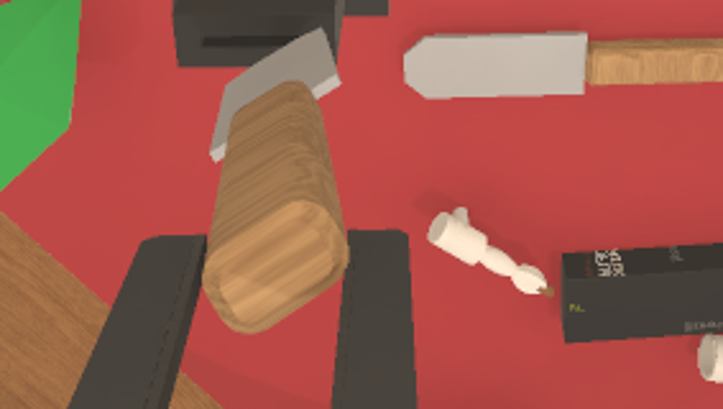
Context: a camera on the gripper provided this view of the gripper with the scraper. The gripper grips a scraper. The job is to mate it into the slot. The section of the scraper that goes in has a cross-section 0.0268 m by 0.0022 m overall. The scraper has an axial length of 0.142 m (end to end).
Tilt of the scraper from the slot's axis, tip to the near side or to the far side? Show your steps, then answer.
Tip at [276, 53]
50 mm back along its center line: [276, 96]
If it were straight, that would be at [243, 190]
The difference has a component of 83.2 px to the near side
At about 3.87 px/mm, that's 83.2 / 3.87 = 21.5 mm
Its back end leans asin(21.5 / 50) = 25° that way, so its tip points to the far side
Answer: far side

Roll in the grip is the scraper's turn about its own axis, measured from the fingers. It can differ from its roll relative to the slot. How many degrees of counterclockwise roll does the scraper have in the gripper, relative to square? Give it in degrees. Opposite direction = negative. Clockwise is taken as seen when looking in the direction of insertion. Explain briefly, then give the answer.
Across its tip, its midline runs from [255, 66] to [296, 41]
Square in the fingers, that would run from [252, 54] to [299, 52]
So it's rolled about 30° counterclockwise
Answer: 30

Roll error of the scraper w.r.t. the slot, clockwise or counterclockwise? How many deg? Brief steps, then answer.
Across its tip, its midline runs from [255, 66] to [296, 41]
Matched to the slot, that would run from [252, 55] to [299, 52]
So it's rolled about 28° counterclockwise
Answer: 28° counterclockwise

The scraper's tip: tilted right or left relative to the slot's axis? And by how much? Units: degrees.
2° left
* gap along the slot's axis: 4.1 mm
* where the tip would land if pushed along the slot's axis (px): [278, 44]
